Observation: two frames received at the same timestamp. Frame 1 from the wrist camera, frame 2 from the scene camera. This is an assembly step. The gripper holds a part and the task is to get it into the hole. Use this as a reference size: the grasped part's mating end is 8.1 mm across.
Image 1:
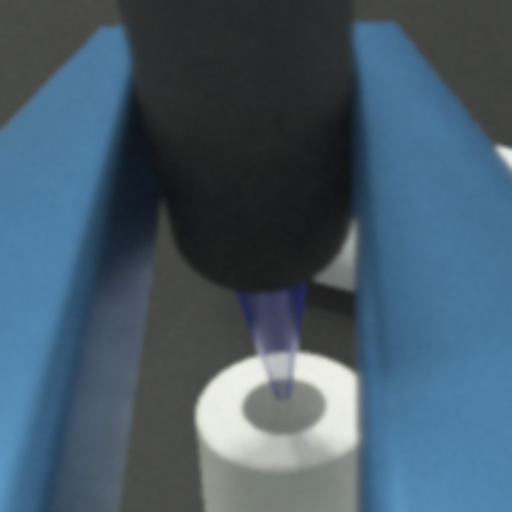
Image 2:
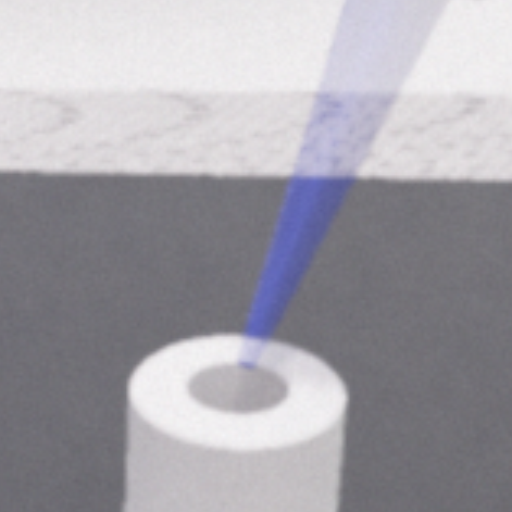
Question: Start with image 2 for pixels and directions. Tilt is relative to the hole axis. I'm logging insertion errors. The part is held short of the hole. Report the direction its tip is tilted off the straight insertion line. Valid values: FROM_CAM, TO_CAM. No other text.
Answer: TO_CAM
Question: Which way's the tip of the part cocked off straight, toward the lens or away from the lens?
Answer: Toward
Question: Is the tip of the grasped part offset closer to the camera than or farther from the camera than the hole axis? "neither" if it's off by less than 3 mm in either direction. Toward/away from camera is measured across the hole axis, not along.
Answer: neither
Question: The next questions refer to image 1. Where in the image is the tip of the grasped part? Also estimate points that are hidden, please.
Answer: (282, 394)
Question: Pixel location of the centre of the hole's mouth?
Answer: (284, 405)
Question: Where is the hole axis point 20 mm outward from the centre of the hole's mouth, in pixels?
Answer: (275, 240)
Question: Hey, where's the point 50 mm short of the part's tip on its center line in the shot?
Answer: (248, 95)
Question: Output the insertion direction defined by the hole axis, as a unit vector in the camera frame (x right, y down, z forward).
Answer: [0.02, 0.87, 0.50]
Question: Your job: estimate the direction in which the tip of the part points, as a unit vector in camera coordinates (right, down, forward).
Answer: [0.02, 0.55, 0.83]
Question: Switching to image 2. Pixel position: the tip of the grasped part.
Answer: (245, 364)
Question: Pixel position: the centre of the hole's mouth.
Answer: (237, 388)
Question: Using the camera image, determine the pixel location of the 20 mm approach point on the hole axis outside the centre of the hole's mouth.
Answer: (250, 166)
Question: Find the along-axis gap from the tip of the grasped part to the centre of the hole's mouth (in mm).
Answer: 2.0 mm
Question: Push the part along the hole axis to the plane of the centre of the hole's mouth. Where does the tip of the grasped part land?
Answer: (243, 386)
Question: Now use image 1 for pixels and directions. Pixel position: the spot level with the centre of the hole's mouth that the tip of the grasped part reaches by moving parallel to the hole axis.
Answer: (283, 409)
